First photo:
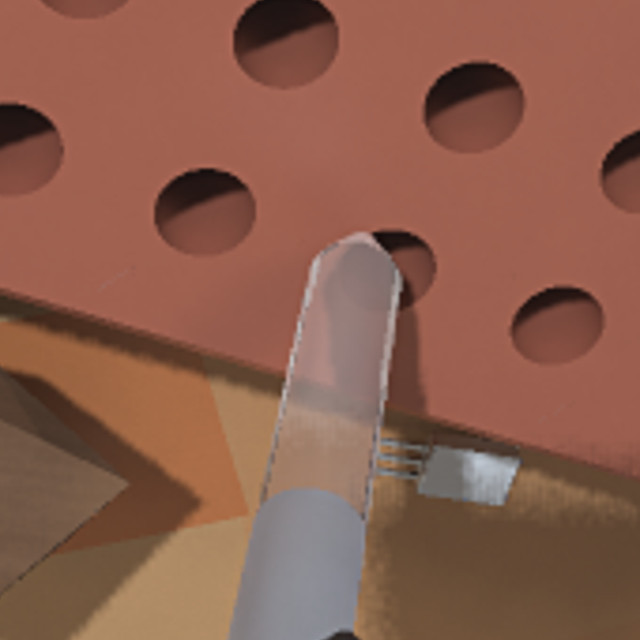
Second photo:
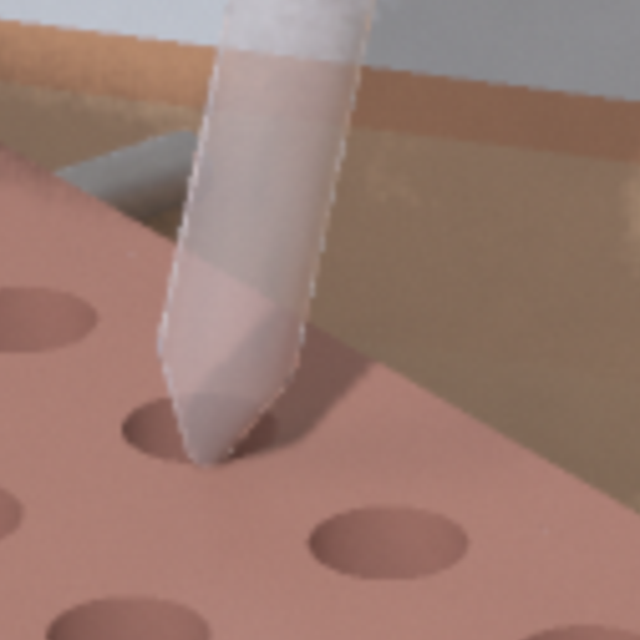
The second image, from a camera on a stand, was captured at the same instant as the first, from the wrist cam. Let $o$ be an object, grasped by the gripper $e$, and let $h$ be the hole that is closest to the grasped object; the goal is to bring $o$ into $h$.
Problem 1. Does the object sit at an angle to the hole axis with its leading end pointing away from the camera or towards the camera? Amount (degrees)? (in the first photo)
5° away
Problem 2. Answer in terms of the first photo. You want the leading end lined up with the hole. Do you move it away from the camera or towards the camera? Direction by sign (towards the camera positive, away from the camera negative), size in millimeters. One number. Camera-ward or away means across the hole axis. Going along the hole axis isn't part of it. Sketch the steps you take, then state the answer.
The first photo: leading end at (362, 241), hole at (387, 271)
The second photo: leading end at (205, 457), hole at (200, 428)
Let g be the gap along the axis, d the offset away from the first photo's camera, and s the offset to the right in the first photo
s ≈ -1.7 mm
In the first photo it looks -3.8 mm out along the axis: 0.55 g + 0.84 d + 0.01 s = -3.8
In the second photo it looks -1.9 mm out along the axis: 0.89 g + 0.44 d + 0.13 s = -1.9
Solving: g = 0.5 mm, d = -4.8 mm
=> -4.8
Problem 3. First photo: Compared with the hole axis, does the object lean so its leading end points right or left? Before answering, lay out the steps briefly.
Leading end at (362, 241)
50 mm back along its center line: (308, 538)
If it were straight, that would be at (445, 555)
The difference has a component of 127.1 px left
At about 12.31 px/mm, that's 127.1 / 12.31 = 10.3 mm
Its tail end leans asin(10.3 / 50) = 12° that way, so its leading end points right
=> right
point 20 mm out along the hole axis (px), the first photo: (418, 381)
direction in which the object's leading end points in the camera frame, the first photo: [0.08, -0.50, 0.86]
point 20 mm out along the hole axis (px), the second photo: (198, 156)
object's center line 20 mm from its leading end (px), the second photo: (257, 209)
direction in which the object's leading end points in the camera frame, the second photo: [-0.20, 0.85, 0.50]
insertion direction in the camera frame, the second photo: [-0.02, 0.92, 0.38]
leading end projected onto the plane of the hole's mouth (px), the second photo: (205, 462)
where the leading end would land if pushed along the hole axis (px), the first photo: (361, 239)
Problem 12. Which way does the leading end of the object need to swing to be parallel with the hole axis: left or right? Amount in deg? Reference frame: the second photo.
10° right
